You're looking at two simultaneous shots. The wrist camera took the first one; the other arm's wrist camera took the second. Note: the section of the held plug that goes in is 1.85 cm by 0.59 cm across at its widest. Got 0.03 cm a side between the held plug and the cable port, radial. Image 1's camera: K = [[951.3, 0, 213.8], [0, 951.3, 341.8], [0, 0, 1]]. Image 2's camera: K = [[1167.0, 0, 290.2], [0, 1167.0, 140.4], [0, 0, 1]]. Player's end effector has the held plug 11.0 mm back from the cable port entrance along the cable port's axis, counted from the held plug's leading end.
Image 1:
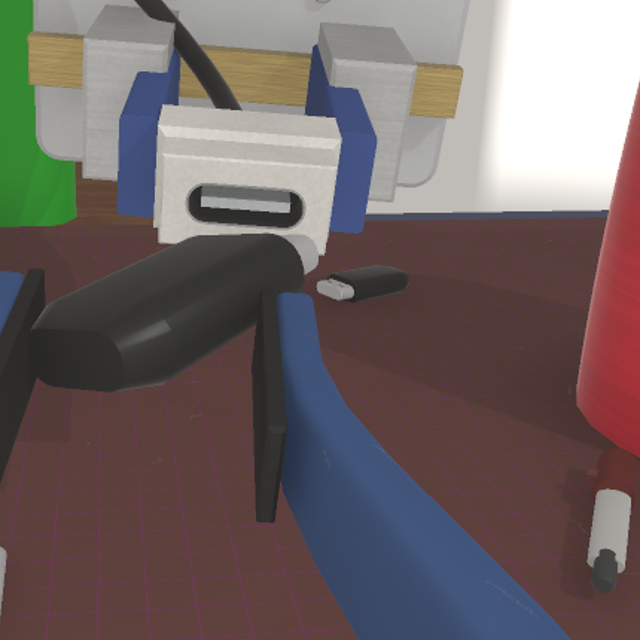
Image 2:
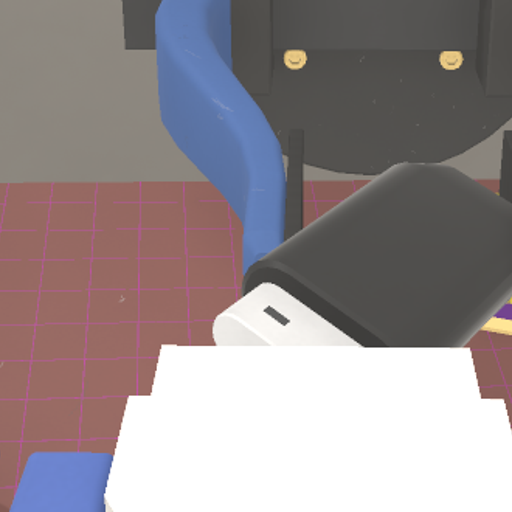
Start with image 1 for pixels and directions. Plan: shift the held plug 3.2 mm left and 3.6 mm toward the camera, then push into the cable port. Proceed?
No. Tilt the held plug's tail end 33 degrees right and 6 degrees away from the camera, pivoting on its leading end. Twist it 19 degrees clockwise, as seen from its tail end. Then make that move, and slide it straight in.

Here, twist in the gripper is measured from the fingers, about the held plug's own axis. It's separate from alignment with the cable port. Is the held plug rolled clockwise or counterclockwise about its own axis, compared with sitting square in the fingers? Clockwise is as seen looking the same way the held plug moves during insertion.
counterclockwise
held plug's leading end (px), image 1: (268, 253)
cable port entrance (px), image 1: (245, 206)
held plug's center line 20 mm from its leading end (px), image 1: (192, 294)
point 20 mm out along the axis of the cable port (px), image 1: (246, 257)
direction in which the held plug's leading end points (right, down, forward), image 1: [0.57, -0.36, 0.74]
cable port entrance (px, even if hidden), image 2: (314, 414)
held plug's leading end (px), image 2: (279, 374)
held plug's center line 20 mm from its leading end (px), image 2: (378, 290)
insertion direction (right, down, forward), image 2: [-0.02, 0.40, -0.92]
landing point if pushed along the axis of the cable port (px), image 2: (275, 441)
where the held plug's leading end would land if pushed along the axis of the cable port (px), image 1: (266, 225)
